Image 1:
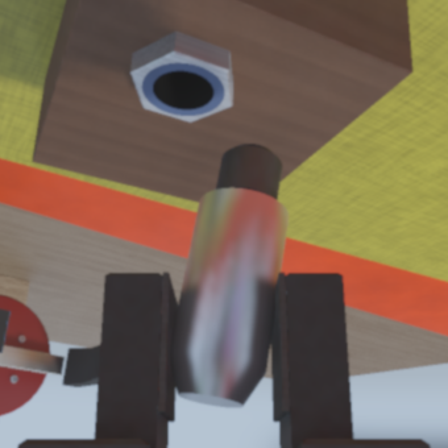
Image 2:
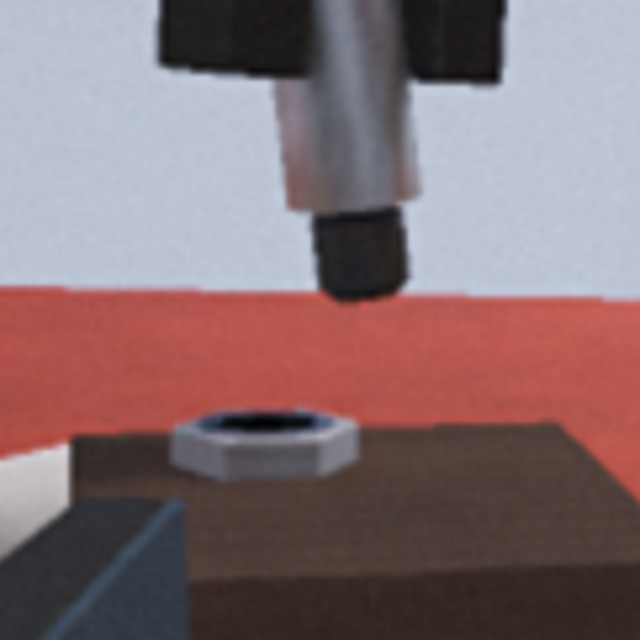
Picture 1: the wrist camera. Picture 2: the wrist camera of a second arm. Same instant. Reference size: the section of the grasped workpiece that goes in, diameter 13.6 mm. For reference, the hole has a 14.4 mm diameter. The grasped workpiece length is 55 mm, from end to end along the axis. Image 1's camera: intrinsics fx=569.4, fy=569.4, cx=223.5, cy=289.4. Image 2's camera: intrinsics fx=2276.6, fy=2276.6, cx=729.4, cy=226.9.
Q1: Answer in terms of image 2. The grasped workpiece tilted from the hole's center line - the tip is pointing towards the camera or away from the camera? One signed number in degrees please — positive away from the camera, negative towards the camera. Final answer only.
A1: 3
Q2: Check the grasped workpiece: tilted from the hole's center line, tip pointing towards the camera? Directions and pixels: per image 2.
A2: No
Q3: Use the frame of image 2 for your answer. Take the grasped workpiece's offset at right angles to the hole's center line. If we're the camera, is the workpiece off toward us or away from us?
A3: away from us
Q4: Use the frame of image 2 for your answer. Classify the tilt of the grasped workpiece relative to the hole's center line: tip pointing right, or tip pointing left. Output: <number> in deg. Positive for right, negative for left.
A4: 7
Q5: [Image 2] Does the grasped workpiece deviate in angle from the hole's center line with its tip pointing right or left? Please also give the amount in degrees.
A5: Right, 7°
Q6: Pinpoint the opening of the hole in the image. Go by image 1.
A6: [183, 91]
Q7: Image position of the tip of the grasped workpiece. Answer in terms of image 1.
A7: [253, 155]
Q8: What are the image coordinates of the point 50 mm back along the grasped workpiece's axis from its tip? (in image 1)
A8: [214, 376]
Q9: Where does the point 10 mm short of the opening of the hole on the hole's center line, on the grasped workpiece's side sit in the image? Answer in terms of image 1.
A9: [180, 128]
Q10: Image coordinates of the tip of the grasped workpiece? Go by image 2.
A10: [366, 296]
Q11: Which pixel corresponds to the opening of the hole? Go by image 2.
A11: [266, 423]
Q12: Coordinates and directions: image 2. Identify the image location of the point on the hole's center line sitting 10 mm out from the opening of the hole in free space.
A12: [266, 353]
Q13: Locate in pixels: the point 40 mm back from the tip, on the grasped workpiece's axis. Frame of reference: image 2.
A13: [334, 21]
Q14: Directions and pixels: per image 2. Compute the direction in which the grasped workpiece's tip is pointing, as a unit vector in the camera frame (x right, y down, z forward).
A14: [0.09, 0.98, 0.17]
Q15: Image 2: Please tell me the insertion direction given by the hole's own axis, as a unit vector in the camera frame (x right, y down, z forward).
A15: [-0.03, 0.99, 0.11]
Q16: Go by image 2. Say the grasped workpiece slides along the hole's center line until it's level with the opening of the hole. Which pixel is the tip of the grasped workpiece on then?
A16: [364, 410]
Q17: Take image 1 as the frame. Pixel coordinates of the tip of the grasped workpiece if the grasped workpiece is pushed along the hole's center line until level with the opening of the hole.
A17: [254, 91]
